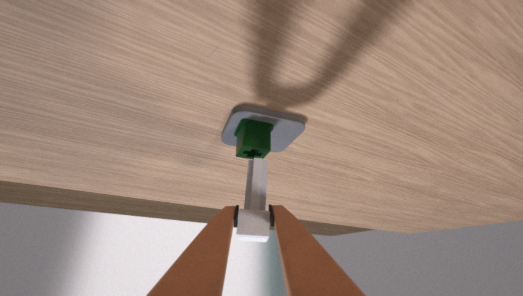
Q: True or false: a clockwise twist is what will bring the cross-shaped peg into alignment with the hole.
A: True
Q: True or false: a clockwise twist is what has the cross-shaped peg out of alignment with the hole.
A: False
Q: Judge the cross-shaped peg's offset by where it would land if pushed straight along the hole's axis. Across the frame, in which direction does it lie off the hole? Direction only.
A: right
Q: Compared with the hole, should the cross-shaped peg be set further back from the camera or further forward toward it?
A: Further back
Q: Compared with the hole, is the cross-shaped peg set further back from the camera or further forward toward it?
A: Further forward
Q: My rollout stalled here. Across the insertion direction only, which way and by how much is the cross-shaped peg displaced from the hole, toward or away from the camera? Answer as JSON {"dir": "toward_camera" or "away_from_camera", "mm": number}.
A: {"dir": "toward_camera", "mm": 5.0}
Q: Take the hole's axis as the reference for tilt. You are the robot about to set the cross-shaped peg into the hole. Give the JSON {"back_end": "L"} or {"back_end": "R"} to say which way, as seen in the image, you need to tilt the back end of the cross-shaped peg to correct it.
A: {"back_end": "R"}
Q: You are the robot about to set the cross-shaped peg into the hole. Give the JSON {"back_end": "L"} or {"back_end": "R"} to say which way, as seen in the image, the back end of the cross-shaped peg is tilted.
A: {"back_end": "L"}
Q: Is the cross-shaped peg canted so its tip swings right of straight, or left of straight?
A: Right
